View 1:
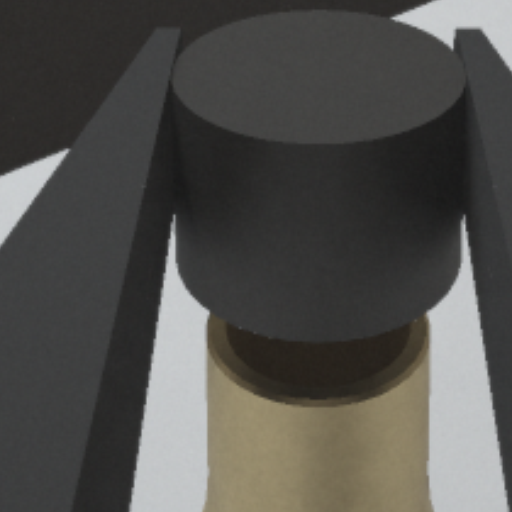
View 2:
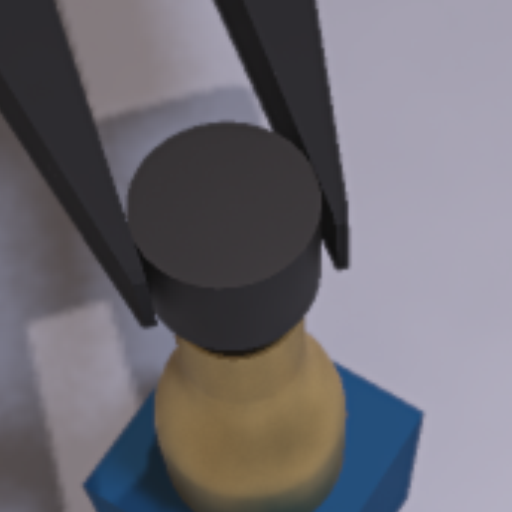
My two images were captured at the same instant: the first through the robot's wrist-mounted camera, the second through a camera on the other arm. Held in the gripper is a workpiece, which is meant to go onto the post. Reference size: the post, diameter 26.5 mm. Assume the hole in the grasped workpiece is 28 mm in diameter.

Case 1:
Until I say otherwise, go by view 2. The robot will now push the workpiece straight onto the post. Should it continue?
Yes. It's lined up and straight, so guide it straight on.
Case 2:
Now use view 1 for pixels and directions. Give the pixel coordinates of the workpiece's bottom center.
(318, 249)
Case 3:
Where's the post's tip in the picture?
(318, 322)
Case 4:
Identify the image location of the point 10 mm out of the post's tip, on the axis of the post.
(318, 245)
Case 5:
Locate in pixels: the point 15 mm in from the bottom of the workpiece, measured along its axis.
(318, 129)
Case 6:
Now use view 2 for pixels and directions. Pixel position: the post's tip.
(235, 297)
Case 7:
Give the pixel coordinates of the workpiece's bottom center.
(232, 271)
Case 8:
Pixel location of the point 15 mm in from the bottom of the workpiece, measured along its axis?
(226, 226)
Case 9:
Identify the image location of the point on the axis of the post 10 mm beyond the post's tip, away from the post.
(232, 270)
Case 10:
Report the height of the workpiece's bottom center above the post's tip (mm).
9.4 mm
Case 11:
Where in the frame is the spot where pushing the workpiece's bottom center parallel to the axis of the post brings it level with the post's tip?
(235, 297)
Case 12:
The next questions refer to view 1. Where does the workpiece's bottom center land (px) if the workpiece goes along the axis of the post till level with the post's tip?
(318, 322)
